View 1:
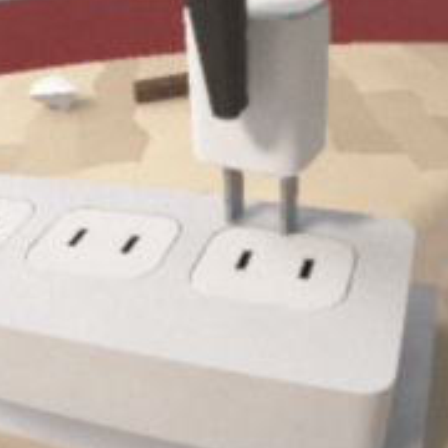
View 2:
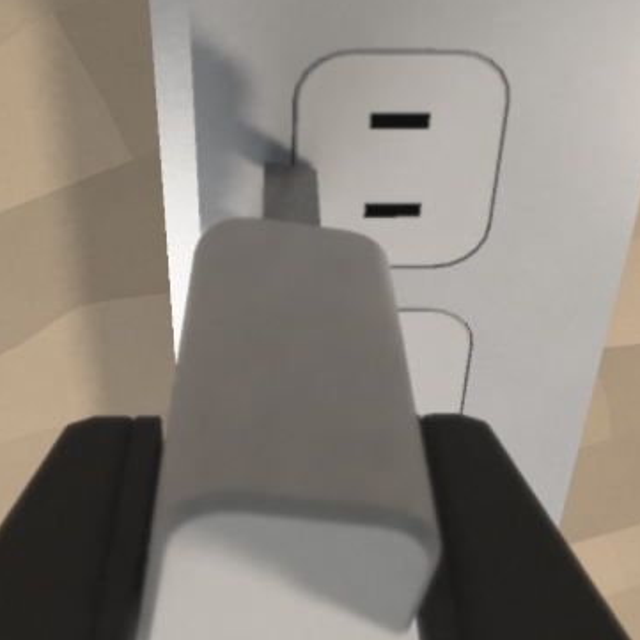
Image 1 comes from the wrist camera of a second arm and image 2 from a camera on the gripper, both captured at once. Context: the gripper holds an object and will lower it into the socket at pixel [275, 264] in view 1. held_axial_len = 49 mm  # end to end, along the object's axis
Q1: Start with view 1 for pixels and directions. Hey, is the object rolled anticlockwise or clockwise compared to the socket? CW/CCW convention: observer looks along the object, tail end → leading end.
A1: Clockwise
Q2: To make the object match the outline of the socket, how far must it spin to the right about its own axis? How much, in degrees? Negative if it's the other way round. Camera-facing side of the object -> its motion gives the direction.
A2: 10
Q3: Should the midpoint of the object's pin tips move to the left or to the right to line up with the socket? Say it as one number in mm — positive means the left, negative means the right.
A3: -2.7
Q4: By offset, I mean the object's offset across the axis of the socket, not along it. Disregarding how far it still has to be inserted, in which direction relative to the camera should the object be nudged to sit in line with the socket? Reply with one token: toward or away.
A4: toward
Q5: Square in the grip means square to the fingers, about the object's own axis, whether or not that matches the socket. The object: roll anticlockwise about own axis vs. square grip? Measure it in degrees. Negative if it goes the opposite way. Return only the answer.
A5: -10
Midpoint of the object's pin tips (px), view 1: (261, 223)
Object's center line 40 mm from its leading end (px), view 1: (259, 43)
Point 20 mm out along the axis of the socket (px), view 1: (274, 174)
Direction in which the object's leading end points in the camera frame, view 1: [0.02, 0.78, 0.62]
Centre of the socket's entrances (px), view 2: (396, 166)
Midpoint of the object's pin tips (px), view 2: (280, 211)
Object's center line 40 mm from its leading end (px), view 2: (281, 508)
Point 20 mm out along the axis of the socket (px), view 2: (422, 278)
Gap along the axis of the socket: 0.2 mm
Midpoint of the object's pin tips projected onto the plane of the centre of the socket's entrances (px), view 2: (280, 211)
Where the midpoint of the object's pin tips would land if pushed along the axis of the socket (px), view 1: (261, 224)
